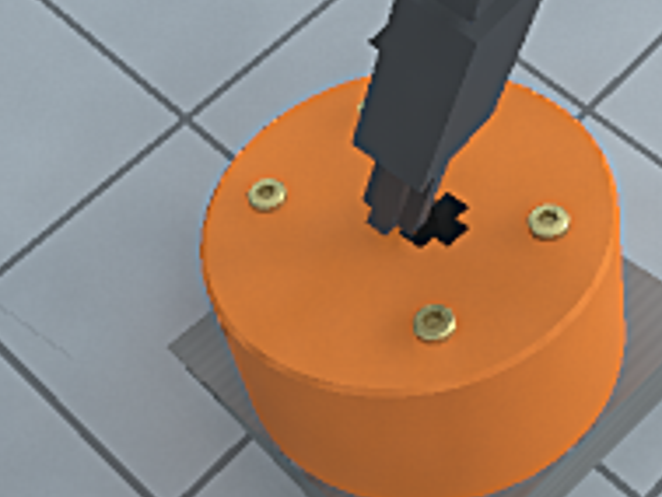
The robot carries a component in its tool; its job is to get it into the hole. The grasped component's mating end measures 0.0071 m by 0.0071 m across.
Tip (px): (393, 211)
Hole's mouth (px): (434, 220)
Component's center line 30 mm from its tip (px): (453, 47)
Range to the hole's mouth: 15.9 cm
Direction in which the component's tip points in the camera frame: [-0.16, 0.58, 0.80]
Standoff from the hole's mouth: 1 mm
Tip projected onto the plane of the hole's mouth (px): (395, 219)
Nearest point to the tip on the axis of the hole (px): (432, 212)

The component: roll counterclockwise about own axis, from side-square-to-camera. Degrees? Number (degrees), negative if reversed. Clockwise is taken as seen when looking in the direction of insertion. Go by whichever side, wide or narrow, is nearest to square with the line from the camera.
-19

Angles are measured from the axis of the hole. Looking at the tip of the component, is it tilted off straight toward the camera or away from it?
Away

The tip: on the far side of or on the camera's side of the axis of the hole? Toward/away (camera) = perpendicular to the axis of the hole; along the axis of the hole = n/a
Far side

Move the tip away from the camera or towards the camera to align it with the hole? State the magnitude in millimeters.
Towards, 1 mm

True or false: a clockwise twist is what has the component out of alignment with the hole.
False

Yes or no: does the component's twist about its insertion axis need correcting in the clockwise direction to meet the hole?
Yes

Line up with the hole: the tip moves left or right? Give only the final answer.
Right

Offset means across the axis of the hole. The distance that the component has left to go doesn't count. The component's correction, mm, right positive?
4 mm
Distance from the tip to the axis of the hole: 5 mm
